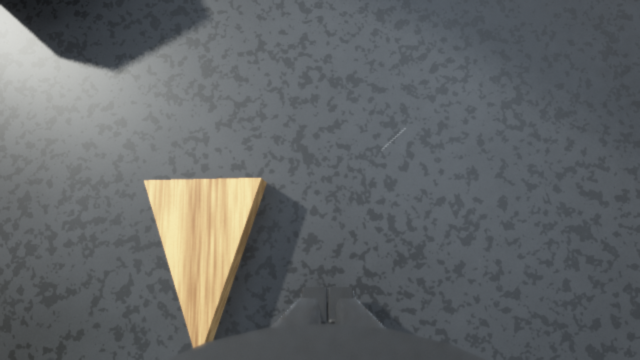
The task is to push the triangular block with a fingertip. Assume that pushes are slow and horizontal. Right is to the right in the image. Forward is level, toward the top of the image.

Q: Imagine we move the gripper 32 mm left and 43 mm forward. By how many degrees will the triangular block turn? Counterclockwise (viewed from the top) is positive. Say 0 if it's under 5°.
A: 31

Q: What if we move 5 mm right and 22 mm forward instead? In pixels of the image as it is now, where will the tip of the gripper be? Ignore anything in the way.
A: [339, 235]
